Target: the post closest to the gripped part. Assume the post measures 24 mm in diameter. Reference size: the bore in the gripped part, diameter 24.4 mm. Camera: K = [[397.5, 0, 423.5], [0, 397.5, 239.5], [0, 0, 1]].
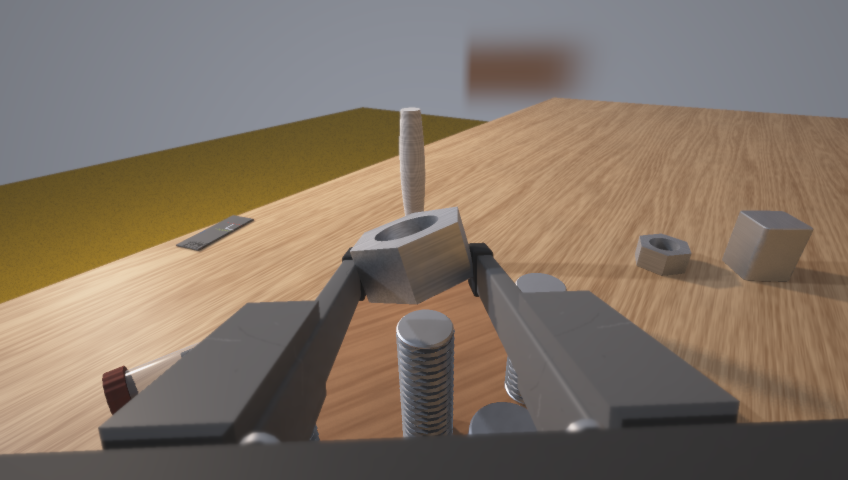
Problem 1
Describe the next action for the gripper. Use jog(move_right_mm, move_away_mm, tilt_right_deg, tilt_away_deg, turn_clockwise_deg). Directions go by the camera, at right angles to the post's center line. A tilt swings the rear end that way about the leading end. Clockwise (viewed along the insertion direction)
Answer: jog(0.3, -0.9, 16, -12, 0)

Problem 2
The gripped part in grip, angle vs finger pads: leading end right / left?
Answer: Right

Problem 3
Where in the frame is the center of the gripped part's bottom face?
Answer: (423, 277)

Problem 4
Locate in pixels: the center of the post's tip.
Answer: (425, 326)

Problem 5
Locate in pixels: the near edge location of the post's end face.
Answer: (425, 345)

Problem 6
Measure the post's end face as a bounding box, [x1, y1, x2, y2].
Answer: [397, 309, 451, 345]

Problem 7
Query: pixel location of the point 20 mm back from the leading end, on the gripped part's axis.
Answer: (406, 228)

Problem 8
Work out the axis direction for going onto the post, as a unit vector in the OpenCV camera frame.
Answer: [0.02, 0.88, 0.47]

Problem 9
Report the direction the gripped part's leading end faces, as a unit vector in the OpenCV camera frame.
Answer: [0.29, 0.92, 0.27]

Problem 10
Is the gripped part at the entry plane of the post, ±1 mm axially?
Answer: No

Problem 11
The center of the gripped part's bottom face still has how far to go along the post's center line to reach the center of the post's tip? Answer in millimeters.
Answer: 22.6 mm

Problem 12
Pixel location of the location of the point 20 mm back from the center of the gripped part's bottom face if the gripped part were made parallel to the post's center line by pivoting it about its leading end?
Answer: (421, 230)

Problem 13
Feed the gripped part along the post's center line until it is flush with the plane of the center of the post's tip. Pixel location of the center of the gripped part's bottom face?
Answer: (424, 324)

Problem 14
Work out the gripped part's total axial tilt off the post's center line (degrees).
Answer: 19.4 deg
